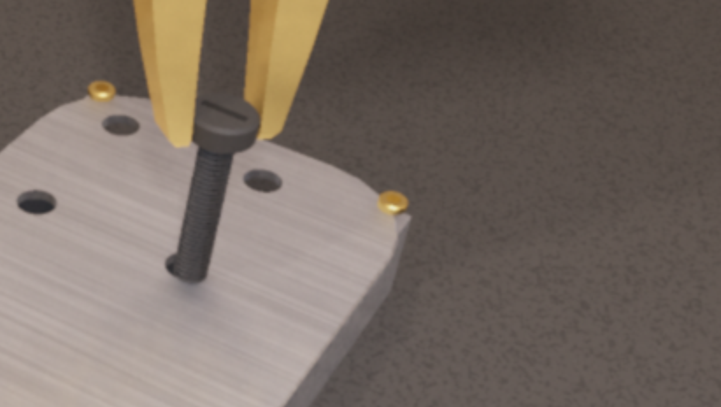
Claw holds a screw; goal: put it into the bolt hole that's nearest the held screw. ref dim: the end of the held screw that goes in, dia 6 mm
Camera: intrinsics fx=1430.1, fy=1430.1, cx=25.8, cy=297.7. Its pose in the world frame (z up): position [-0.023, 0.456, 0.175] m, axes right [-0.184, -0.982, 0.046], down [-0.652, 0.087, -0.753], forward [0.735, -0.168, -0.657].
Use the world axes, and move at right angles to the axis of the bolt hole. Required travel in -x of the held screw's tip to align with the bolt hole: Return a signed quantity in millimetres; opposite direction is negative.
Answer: -2.3
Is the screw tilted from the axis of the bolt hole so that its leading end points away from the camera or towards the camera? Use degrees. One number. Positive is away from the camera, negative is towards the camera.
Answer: -1.0
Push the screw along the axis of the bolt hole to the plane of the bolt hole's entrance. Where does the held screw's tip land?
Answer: (189,274)
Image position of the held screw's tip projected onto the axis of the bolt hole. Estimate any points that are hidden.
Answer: (186,264)
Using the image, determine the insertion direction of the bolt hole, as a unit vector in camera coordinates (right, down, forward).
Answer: [-0.05, 0.75, 0.66]
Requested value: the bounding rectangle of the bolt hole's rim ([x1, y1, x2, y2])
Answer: [164, 252, 207, 279]
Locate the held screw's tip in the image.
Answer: (189,273)
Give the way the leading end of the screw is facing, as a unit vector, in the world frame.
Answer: [0.00, 0.05, -1.00]
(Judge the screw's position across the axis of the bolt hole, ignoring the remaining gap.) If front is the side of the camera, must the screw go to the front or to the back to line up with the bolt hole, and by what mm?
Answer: To the back, 2.1 mm.
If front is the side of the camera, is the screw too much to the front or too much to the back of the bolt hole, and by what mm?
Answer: Too much to the front, 2.1 mm.
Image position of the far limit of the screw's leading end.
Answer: (191,262)
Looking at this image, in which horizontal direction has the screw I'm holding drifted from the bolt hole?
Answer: To the right.
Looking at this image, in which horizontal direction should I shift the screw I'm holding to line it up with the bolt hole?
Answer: To the left.
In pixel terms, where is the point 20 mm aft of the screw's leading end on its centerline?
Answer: (210,177)
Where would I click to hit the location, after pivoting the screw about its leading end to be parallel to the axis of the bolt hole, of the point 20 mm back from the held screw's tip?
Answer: (205,177)
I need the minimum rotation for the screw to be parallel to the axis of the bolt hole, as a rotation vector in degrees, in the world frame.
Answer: [-3, 0, 0]
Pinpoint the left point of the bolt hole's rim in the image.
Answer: (164,262)
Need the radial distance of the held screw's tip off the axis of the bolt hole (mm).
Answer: 2.3
